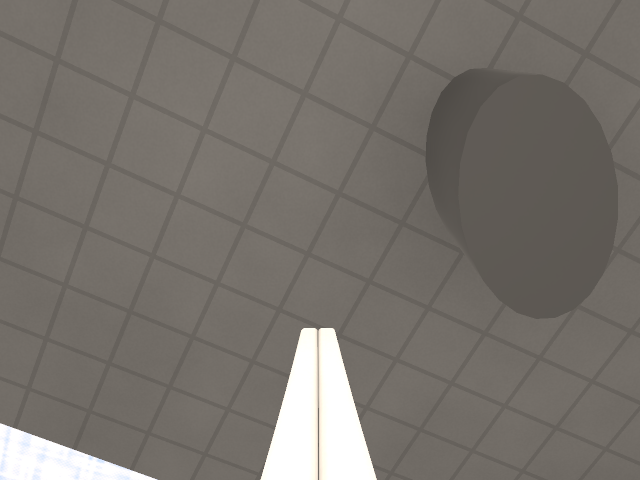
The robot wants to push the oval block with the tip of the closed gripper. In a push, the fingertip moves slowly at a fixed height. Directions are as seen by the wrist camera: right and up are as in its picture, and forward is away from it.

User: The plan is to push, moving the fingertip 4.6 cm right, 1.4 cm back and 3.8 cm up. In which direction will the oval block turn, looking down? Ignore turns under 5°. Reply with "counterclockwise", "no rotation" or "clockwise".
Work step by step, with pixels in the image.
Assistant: The push goes from (318, 341) to (495, 203).
In the image, it goes mostly right.
The center of mass is at (510, 186). Projected to the push's height, it's at (516, 190).
The push's line passes through the center of mass.
Pushing right, through the center of mass, slides it with almost no turn.
Answer: no rotation

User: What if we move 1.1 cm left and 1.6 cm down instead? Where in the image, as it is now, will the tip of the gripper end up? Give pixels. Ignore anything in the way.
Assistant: (278, 397)

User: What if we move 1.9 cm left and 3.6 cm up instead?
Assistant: (249, 214)
